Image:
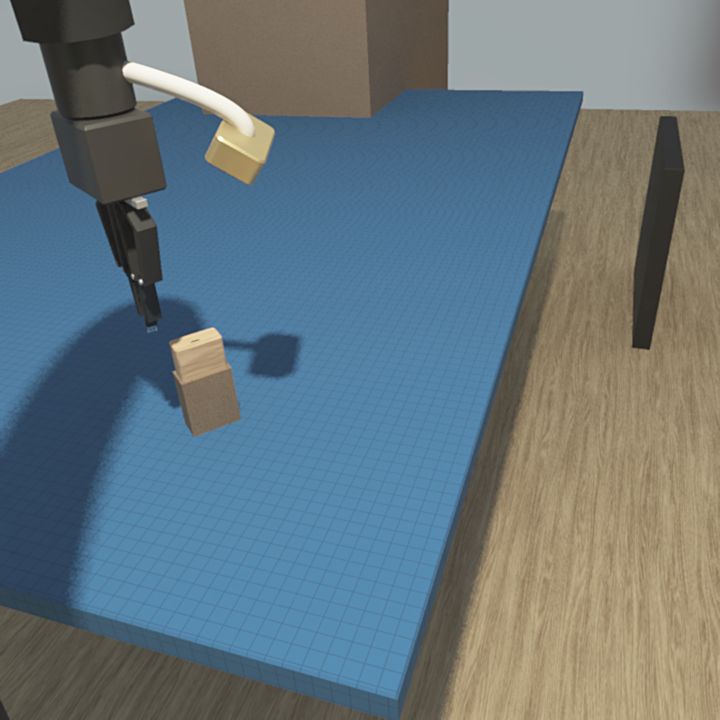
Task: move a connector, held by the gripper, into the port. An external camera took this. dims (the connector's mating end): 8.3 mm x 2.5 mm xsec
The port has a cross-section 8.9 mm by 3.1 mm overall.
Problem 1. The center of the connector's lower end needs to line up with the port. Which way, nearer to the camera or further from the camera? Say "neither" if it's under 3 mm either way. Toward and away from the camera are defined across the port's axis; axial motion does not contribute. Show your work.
Tip at [152, 331], port at [195, 341]
Gap along the axis ≈ 24.6 mm
Pushed straight in, it lands at [157, 354]
Its miss has a component of 5.1 px nearer to the camera
Scale that way ≈ 0.52 px/mm
Offset = 5.1 / 0.52 = 9.8 mm
Answer: Further
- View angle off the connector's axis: 56°
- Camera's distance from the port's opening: 68.0 cm
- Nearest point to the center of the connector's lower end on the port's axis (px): [190, 318]
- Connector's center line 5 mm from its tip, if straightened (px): [150, 326]
